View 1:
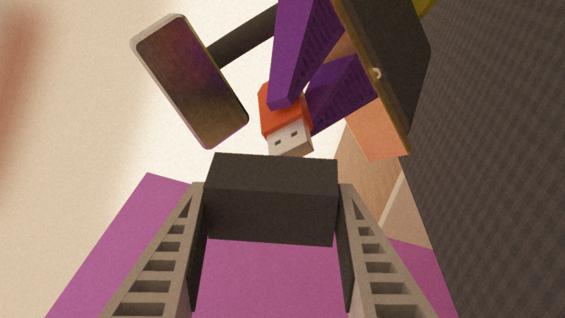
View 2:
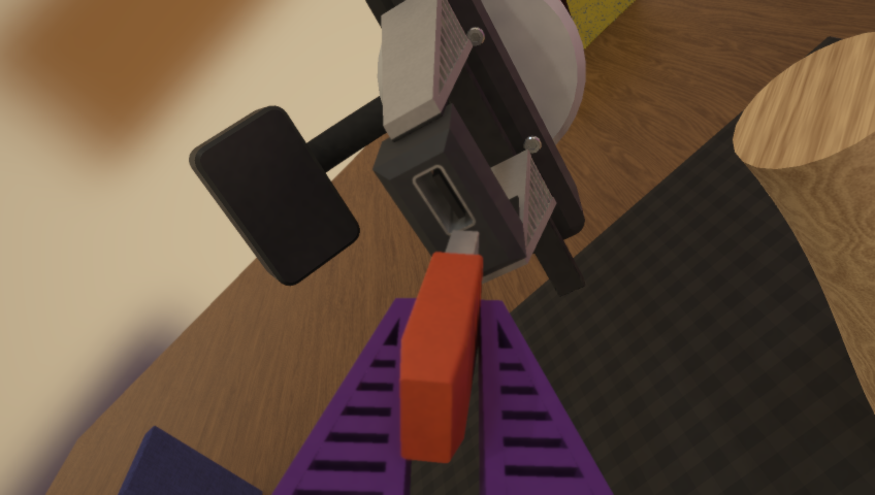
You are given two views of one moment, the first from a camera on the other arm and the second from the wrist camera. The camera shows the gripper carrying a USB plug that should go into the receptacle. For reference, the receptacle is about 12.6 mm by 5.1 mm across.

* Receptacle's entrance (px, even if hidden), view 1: [260, 177]
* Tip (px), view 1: [291, 155]
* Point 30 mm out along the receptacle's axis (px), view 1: [271, 116]
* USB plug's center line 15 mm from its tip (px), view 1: [286, 126]
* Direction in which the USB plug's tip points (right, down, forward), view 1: [0.09, 0.59, -0.80]
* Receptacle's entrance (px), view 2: [444, 201]
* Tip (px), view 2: [464, 263]
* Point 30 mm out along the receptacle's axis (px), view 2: [434, 298]
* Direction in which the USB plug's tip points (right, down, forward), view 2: [0.14, -0.38, 0.92]
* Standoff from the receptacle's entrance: 10.5 mm
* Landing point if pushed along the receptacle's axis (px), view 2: [465, 233]
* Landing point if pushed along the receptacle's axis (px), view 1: [289, 179]
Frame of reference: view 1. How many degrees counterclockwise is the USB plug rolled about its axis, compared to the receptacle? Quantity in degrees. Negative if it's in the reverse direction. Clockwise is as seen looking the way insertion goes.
-30.3
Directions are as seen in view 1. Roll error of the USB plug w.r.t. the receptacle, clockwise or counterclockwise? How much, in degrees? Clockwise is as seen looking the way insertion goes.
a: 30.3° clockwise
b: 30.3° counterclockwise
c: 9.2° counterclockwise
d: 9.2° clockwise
a
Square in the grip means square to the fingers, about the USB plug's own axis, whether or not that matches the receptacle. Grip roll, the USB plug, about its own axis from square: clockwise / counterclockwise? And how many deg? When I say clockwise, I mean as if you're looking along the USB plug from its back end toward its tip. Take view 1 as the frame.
0.0°
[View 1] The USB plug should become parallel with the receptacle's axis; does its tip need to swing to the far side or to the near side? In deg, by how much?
Far side, 1.2°
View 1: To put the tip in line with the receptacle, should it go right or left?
Left
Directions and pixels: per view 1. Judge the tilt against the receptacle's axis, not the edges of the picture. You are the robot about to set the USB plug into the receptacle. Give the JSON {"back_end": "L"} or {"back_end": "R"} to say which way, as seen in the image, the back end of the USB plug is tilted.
{"back_end": "L"}
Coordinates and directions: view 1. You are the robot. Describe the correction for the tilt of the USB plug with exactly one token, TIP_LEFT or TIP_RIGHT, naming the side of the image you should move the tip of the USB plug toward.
TIP_LEFT
